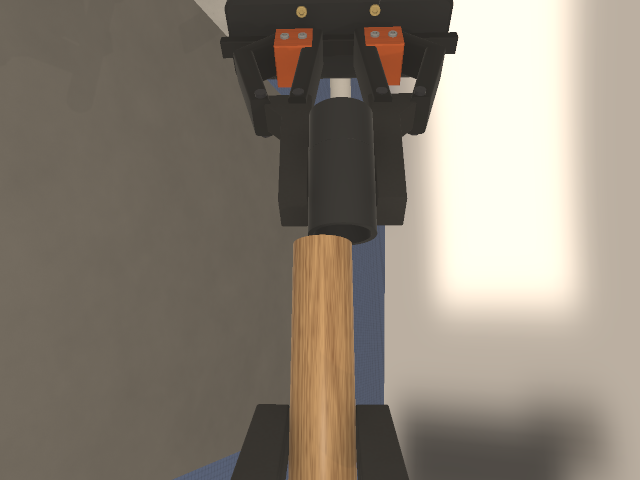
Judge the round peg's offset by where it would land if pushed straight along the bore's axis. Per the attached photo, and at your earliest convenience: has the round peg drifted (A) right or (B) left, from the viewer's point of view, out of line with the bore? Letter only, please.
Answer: B
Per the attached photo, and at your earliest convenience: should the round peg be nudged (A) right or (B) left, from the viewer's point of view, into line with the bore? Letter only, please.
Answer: A
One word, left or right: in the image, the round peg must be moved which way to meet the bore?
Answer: right
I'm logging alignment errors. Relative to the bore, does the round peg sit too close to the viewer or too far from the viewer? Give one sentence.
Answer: It sits too close to the viewer.
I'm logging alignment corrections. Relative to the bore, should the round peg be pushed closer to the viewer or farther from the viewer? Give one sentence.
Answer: It should be pushed farther from the viewer.
